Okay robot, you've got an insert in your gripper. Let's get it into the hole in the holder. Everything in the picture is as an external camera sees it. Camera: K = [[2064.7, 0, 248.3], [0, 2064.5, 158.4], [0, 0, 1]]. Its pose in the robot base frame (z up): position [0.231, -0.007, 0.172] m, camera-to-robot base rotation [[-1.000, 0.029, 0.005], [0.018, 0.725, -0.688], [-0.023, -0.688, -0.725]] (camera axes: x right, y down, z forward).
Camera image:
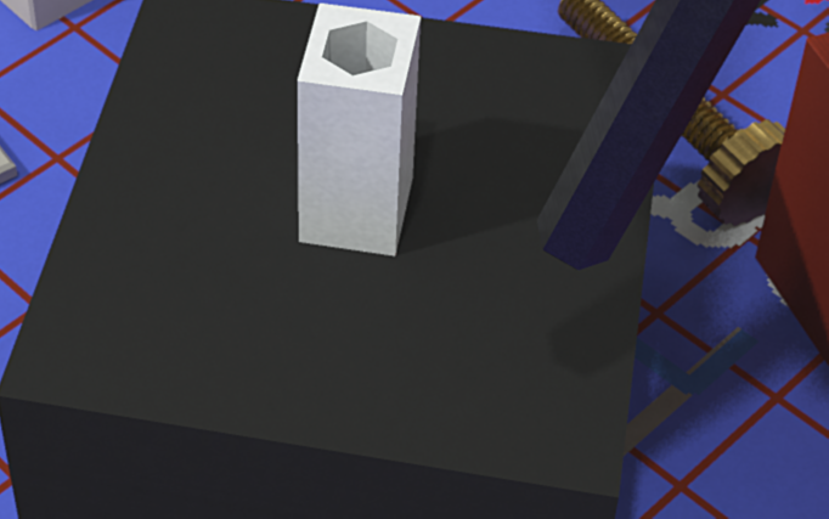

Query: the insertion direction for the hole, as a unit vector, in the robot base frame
[0.00, 0.00, -1.00]

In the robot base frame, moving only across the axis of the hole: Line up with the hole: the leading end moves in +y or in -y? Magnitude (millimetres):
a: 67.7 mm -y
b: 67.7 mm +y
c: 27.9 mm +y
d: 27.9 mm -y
d

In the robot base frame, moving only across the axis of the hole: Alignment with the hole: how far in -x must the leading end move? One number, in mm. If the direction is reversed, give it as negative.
-17.8

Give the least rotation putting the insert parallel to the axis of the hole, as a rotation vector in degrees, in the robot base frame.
[-2, 17, 0]

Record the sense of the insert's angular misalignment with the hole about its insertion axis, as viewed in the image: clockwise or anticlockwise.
anticlockwise

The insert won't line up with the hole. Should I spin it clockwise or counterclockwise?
Spin it 14° clockwise.

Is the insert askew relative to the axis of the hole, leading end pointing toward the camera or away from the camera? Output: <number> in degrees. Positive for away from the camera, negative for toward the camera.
-5

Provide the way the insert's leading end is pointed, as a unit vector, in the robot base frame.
[0.29, 0.04, -0.96]

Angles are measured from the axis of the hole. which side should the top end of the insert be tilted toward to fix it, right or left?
left

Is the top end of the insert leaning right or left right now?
Right

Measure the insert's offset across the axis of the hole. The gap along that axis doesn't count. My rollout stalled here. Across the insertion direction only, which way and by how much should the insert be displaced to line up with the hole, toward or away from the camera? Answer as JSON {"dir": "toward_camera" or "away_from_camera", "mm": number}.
{"dir": "away_from_camera", "mm": 25.1}

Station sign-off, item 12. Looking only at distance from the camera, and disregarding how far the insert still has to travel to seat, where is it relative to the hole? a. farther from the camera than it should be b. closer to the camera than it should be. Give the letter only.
b
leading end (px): (570, 243)
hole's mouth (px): (359, 48)
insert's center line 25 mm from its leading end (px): (682, 44)
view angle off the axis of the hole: 47°
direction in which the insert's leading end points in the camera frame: [-0.27, 0.69, 0.67]
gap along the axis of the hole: 1.0 mm
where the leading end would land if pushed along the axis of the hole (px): (569, 250)
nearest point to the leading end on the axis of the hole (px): (360, 40)
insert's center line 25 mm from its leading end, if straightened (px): (597, 45)
